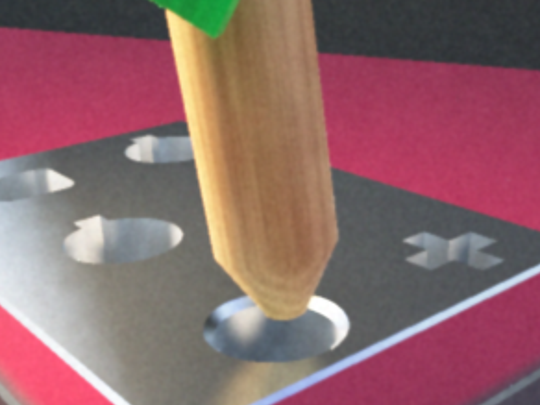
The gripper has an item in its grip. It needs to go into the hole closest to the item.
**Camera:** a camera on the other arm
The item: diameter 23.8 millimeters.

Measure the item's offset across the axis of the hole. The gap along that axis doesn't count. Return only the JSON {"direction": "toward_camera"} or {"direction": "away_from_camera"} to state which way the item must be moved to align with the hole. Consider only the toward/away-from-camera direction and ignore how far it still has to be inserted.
{"direction": "away_from_camera"}
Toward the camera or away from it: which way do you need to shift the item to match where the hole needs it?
Away
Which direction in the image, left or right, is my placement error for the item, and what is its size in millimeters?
Right, 2.3 mm
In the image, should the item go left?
Yes
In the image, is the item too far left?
No
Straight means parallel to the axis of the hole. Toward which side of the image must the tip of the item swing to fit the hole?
Left
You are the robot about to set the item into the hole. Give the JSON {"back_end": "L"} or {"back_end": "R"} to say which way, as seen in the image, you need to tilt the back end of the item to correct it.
{"back_end": "R"}
